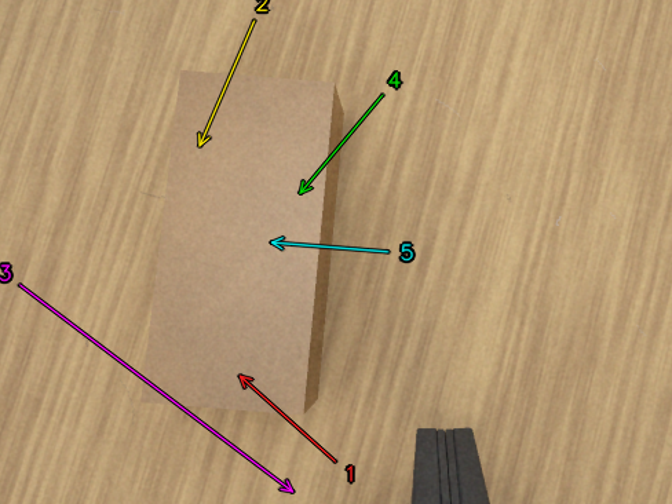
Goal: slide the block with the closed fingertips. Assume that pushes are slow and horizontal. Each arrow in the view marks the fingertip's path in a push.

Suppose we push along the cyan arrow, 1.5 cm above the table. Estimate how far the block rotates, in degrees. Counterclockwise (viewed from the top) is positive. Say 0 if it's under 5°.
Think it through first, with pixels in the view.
The push goes from [388, 251] to [271, 242].
In the view, it goes mostly left.
The center of mass is at [252, 243].
The push's line passes through the center of mass.
Pushing left, through the center of mass, slides it with almost no turn.
Answer: 0
